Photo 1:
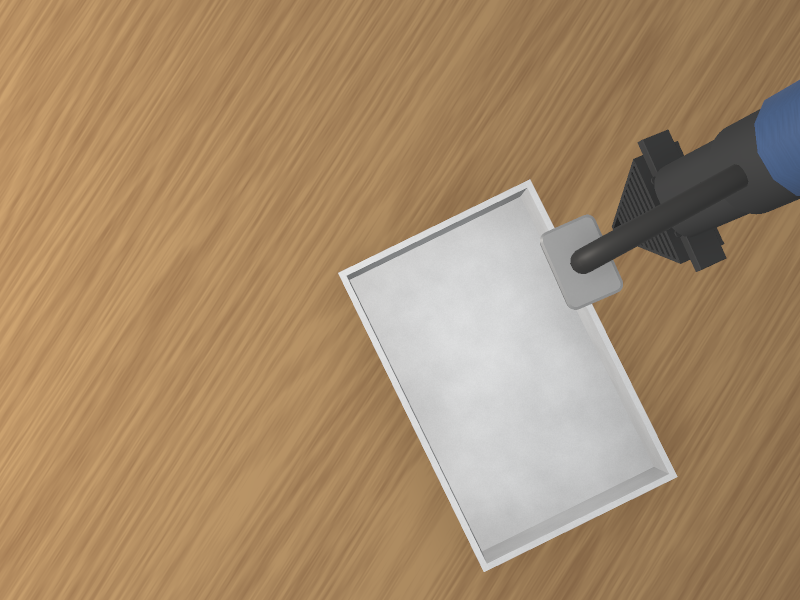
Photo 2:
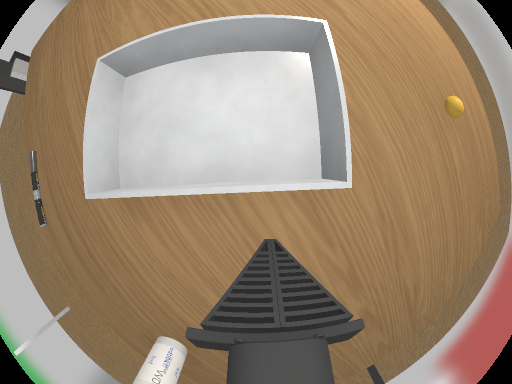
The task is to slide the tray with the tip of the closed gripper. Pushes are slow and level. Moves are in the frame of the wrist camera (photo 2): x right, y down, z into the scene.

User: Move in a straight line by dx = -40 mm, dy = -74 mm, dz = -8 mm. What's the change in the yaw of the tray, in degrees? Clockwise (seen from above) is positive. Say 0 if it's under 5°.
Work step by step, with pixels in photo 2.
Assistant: The push goes from [270, 244] to [213, 141].
In photo 2, it goes mostly up.
The center of mass is at [200, 107]. Projected to the push's height, it's at [194, 100].
The push's line passes through the center of mass.
Pushing up, through the center of mass, slides it with almost no turn.
Answer: 0
